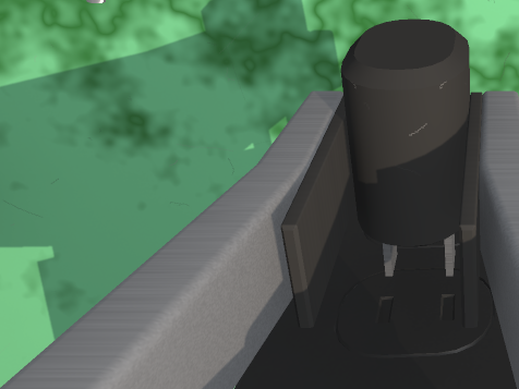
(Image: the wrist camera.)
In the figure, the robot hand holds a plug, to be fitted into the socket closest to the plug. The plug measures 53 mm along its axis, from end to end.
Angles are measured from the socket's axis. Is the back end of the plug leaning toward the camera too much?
Yes
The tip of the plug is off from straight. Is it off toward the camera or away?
away
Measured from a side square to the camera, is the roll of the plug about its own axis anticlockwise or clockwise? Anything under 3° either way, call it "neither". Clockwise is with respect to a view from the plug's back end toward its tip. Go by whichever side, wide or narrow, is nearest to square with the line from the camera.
Clockwise
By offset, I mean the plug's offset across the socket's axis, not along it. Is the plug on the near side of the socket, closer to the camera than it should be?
No
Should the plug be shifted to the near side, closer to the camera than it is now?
Yes
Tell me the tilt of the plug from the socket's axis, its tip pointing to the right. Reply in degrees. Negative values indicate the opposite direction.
+1
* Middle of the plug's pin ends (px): (421, 266)
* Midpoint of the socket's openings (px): (416, 308)
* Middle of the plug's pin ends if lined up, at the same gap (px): (415, 293)
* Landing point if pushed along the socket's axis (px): (421, 280)
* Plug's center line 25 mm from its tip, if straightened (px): (416, 160)
